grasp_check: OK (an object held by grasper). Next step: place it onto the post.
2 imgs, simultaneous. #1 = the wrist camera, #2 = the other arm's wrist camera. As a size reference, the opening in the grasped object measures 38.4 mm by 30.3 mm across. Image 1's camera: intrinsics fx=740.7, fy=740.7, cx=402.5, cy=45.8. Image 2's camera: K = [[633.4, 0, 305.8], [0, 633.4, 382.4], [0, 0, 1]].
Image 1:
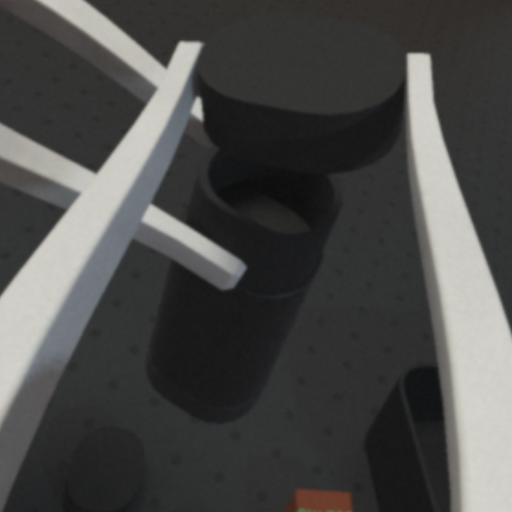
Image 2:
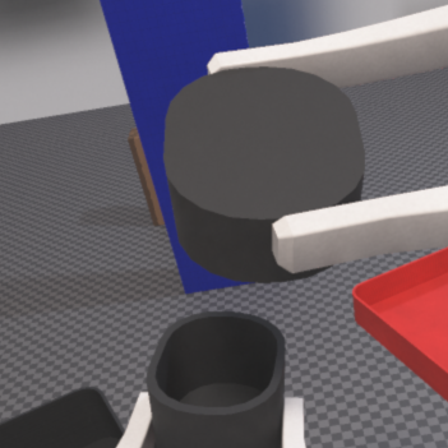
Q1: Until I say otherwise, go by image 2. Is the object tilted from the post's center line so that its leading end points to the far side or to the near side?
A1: Far side
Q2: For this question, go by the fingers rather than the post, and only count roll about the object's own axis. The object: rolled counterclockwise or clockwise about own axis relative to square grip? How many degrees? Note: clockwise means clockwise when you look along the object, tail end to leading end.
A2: Clockwise, 13 deg
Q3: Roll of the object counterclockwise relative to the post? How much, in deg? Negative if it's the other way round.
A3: +10
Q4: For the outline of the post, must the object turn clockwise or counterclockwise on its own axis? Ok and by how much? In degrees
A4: Clockwise, 10 deg
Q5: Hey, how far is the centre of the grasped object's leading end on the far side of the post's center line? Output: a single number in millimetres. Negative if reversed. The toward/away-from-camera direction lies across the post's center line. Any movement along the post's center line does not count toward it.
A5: +2.9
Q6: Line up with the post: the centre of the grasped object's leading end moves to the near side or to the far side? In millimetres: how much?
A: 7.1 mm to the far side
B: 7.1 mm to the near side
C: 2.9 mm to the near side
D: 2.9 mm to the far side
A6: C
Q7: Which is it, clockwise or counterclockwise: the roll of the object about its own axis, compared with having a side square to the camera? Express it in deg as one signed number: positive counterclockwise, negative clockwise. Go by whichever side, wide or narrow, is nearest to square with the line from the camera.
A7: +2
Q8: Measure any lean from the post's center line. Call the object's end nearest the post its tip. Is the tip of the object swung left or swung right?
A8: It's swung right.
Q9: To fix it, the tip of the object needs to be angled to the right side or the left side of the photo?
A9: It needs to be angled to the left side.
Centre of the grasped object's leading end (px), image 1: [304, 116]
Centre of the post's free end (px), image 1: [272, 182]
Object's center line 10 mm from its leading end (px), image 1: [304, 78]
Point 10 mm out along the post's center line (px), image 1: [281, 156]
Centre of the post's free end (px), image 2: [218, 357]
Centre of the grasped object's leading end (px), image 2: [265, 202]
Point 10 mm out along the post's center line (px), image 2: [216, 321]
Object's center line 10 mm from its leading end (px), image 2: [264, 158]
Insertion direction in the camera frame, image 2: [-0.04, 0.76, 0.65]
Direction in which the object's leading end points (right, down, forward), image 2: [-0.03, 0.55, 0.84]
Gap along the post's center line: 35.6 mm
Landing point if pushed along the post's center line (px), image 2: [265, 348]
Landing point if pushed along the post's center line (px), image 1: [267, 217]
